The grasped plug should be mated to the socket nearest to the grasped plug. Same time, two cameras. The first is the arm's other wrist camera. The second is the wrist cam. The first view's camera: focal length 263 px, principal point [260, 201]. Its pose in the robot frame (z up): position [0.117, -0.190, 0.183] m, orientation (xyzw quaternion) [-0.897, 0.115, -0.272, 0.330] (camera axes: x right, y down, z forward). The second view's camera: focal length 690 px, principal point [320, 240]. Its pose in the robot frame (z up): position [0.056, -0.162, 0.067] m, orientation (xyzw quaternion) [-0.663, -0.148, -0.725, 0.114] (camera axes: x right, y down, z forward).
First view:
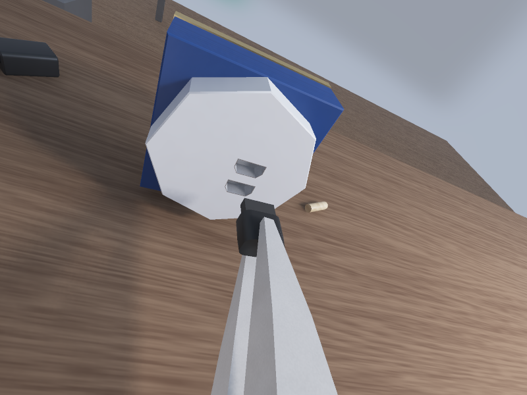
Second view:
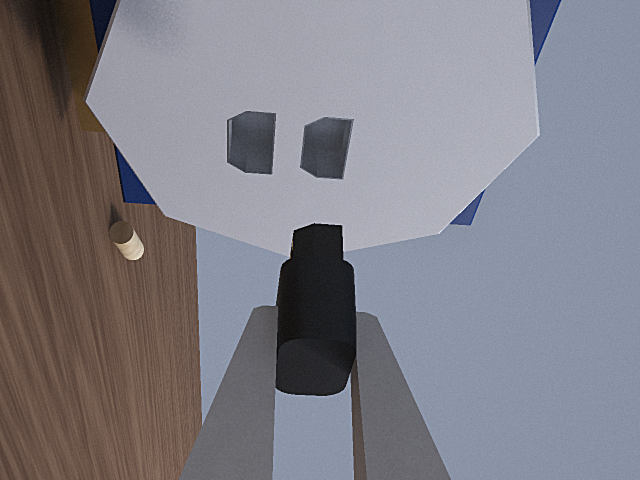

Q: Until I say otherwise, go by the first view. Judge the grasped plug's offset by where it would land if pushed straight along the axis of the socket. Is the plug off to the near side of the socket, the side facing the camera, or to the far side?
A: far

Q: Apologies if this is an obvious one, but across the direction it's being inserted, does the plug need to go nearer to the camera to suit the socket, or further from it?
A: nearer

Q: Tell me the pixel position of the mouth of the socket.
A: [249, 169]

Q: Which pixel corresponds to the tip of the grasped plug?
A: [255, 206]

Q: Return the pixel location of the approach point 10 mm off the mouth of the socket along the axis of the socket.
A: [250, 179]

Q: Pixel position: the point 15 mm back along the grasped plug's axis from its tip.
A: [258, 226]

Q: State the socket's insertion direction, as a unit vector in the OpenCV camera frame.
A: [-0.10, -0.72, 0.68]

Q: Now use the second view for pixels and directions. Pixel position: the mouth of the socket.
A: [325, 149]

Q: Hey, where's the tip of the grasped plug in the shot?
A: [313, 249]

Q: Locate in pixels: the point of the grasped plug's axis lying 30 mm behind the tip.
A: [313, 365]

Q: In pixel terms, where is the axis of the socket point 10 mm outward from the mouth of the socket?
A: [325, 176]

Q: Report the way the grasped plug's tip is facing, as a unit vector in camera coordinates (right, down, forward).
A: [-0.01, -0.78, 0.63]

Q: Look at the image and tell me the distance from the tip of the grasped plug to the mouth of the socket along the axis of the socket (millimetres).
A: 31.3 mm

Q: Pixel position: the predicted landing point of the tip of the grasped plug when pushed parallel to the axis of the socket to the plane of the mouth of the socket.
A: [314, 157]

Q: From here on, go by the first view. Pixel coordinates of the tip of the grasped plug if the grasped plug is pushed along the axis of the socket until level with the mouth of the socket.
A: [251, 173]

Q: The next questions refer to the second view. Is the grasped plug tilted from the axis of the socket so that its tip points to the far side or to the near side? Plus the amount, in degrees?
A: near side, 1°

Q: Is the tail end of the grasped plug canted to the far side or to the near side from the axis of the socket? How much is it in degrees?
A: far side, 1°

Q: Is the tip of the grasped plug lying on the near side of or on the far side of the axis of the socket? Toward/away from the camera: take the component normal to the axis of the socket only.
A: far side

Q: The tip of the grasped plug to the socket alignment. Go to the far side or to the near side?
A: near side
